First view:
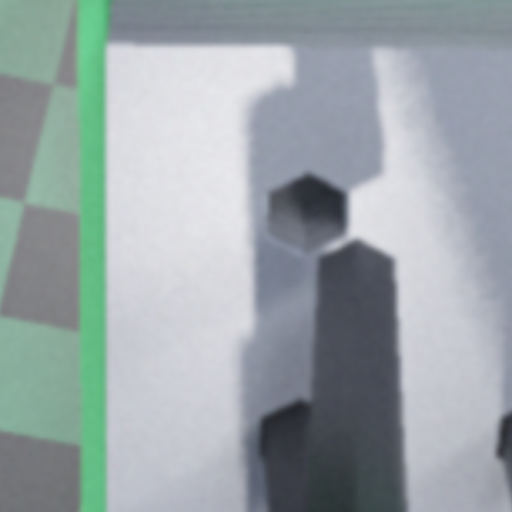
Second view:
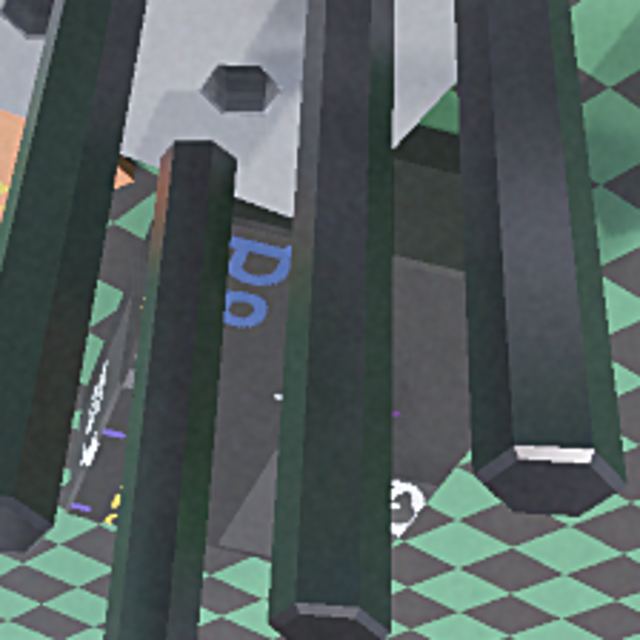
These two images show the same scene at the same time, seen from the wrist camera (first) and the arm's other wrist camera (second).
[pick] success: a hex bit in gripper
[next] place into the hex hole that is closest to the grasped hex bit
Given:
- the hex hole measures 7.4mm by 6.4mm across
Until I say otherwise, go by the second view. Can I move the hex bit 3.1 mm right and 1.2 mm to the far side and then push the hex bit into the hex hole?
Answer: Not yet. Tilt the hex bit's tail end 9° to the near side, pivoting on its tip. Turn it 2° clockwise, as seen from its tail end. Then make that move, and slide it straight in.
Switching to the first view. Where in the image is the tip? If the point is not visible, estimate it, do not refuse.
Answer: [356, 276]
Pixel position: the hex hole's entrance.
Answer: [307, 215]
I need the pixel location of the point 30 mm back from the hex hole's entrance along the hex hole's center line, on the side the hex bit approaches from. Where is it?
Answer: [328, 447]
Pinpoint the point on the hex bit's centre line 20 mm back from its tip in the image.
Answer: [356, 401]
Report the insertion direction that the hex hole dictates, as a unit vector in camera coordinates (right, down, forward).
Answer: [-0.06, -0.35, 0.93]
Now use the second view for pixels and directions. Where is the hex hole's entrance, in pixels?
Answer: [241, 90]
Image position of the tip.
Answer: [199, 154]
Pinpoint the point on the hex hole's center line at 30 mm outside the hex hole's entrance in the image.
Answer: [210, 384]
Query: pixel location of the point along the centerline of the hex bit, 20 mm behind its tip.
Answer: [176, 376]
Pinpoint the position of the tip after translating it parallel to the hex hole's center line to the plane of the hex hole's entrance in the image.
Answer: [208, 77]
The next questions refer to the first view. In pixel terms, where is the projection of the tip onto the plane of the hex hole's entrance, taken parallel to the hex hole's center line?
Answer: [349, 216]
